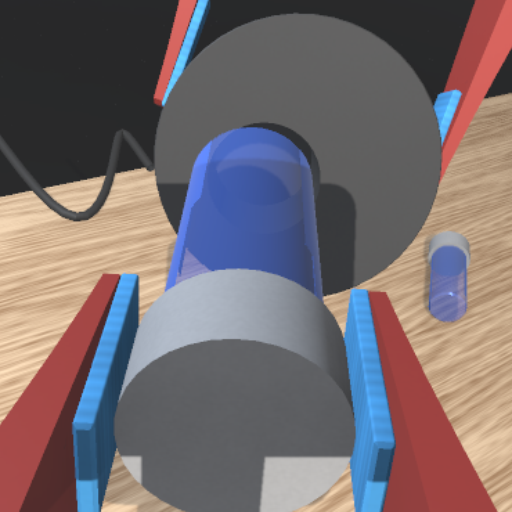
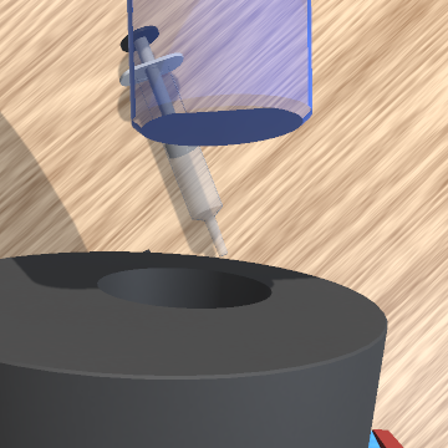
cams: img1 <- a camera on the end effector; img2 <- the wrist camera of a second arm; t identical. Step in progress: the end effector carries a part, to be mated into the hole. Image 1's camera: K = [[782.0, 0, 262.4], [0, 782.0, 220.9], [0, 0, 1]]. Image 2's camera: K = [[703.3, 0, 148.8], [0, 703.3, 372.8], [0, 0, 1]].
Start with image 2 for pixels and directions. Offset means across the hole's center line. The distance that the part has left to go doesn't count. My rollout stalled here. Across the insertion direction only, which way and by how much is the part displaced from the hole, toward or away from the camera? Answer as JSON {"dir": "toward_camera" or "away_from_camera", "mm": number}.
{"dir": "toward_camera", "mm": 2.1}

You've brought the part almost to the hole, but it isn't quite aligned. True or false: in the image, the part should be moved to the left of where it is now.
True

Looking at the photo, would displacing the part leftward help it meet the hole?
Yes

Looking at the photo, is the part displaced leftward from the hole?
No

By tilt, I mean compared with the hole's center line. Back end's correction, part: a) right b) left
a

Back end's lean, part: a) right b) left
b

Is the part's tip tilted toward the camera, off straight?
Yes.
